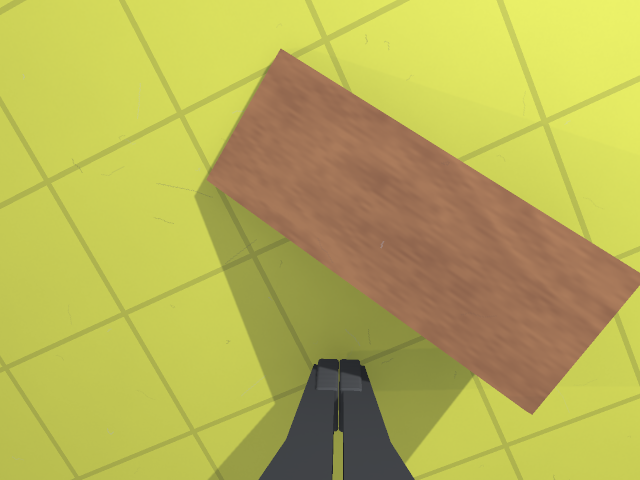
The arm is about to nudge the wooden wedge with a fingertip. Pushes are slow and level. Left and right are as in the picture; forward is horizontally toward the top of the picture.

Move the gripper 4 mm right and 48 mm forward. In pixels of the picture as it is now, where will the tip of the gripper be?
(354, 225)

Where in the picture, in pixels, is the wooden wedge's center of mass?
(440, 245)

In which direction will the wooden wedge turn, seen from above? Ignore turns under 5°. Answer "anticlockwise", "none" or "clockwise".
clockwise

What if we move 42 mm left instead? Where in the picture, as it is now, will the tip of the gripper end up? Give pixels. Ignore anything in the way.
(205, 375)

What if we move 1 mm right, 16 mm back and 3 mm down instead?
(340, 419)
